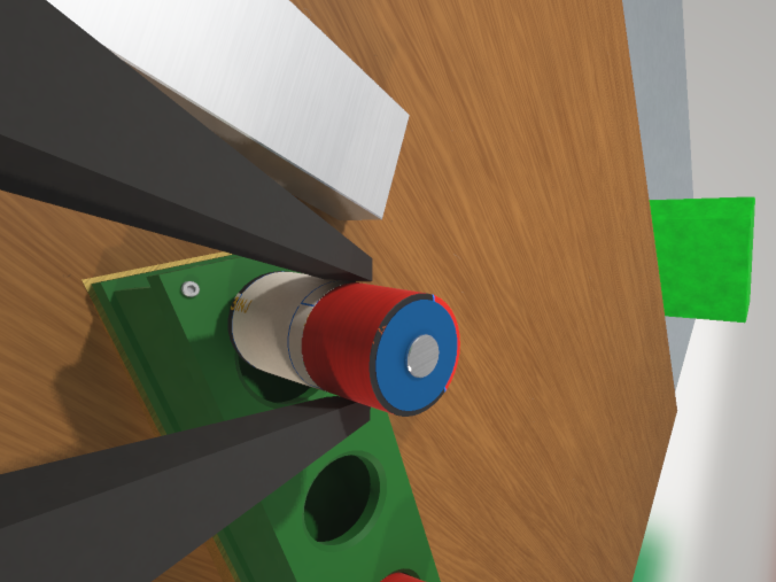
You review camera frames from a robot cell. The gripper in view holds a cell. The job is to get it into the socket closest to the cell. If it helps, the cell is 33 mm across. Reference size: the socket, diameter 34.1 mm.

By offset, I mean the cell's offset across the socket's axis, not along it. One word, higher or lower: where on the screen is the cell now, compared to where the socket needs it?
higher
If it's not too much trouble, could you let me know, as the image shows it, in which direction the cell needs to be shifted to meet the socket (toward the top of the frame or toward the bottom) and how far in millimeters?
Toward the bottom of the frame, 11 mm
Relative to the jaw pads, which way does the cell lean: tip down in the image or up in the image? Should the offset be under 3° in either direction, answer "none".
Up
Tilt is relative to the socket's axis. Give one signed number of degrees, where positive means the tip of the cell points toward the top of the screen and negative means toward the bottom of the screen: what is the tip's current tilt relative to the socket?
8.7
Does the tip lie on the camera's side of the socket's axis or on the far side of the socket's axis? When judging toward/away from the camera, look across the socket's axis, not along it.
Camera's side
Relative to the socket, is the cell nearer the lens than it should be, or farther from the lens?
Nearer
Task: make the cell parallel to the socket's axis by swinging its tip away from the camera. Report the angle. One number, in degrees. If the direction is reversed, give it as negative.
1.5
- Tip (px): [281, 321]
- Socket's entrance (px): [294, 354]
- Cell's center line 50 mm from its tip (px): [391, 348]
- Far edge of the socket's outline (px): [337, 354]
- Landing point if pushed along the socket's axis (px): [273, 322]
